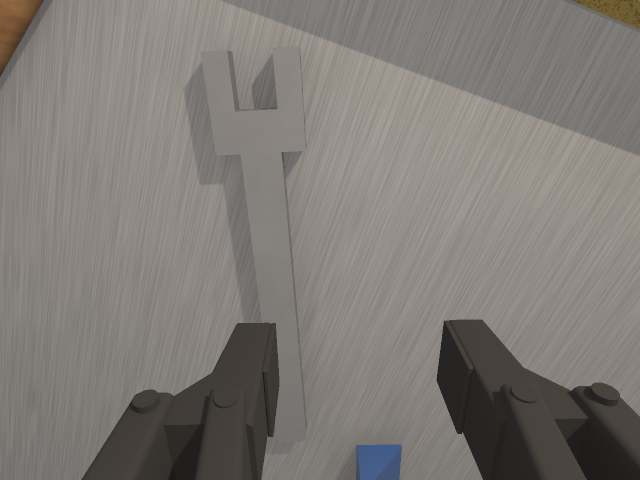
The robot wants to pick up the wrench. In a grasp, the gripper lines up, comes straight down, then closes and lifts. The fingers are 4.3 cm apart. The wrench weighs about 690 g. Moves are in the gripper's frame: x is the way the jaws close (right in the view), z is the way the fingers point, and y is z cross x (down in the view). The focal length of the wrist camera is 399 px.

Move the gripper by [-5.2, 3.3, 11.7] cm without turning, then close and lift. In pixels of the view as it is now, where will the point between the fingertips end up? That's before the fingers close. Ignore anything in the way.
[245, 267]

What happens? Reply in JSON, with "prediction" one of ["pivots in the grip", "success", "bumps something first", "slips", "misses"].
{"prediction": "misses"}
